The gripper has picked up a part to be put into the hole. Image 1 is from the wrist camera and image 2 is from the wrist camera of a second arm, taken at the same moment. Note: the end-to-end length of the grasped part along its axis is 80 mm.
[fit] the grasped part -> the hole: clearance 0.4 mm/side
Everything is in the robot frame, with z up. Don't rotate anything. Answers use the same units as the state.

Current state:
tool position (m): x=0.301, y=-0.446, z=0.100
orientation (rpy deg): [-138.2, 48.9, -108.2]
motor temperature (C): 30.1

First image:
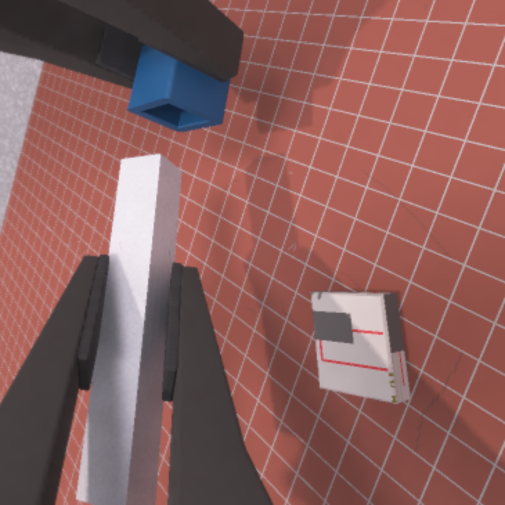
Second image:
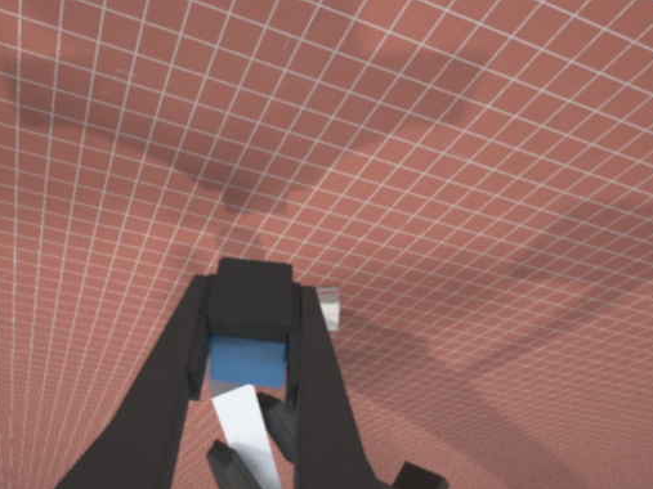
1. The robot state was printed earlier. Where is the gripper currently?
x=0.301, y=-0.446, z=0.100
